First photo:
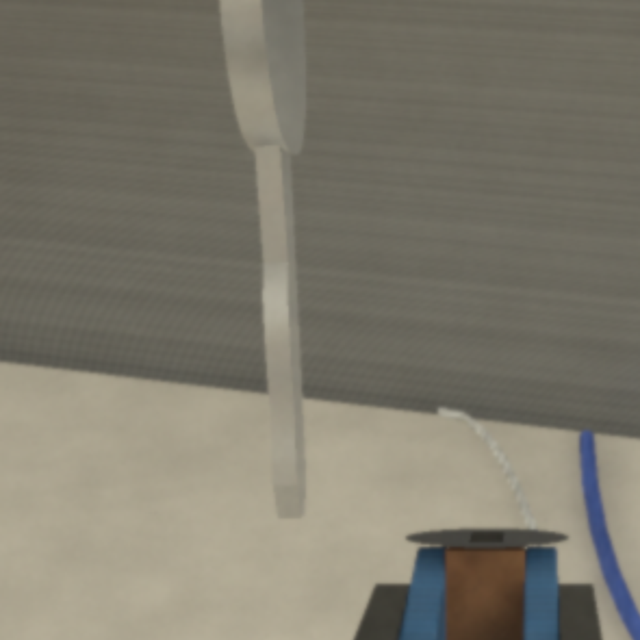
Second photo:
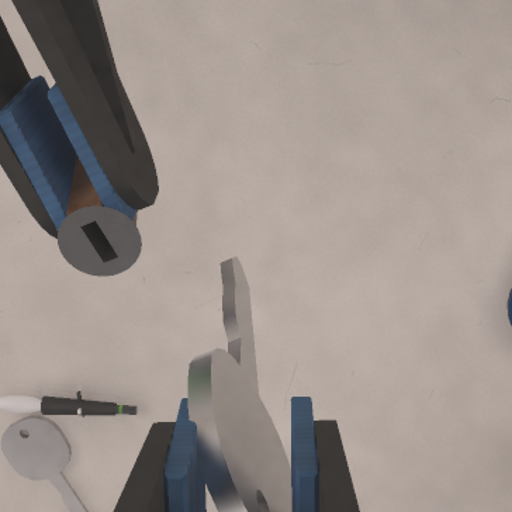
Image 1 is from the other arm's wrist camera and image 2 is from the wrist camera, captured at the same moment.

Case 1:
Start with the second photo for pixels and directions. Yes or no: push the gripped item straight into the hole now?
No. Shift the gripped item 20.4 mm to the left and 2.2 mm toward the viewer. Then slide it straight in.
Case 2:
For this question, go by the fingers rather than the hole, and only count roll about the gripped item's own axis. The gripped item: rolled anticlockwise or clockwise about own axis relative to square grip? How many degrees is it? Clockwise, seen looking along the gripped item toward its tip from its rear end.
23 degrees anticlockwise
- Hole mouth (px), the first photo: (487, 537)
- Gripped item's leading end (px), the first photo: (291, 517)
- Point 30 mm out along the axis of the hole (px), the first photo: (485, 135)
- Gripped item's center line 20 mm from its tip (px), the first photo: (279, 275)
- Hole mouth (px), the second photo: (99, 242)
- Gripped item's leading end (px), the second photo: (233, 263)
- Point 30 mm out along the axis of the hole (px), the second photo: (82, 373)
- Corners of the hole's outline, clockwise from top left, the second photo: (80, 226), (95, 220), (118, 257), (103, 262)
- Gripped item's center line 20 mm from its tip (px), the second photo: (239, 344)
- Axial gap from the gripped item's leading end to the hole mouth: 0.4 mm
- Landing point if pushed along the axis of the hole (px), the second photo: (233, 261)
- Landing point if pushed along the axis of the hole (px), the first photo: (291, 521)
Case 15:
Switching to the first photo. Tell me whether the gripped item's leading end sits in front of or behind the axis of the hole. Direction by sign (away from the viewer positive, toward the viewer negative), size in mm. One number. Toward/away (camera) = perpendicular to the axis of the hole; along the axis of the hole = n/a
13.2
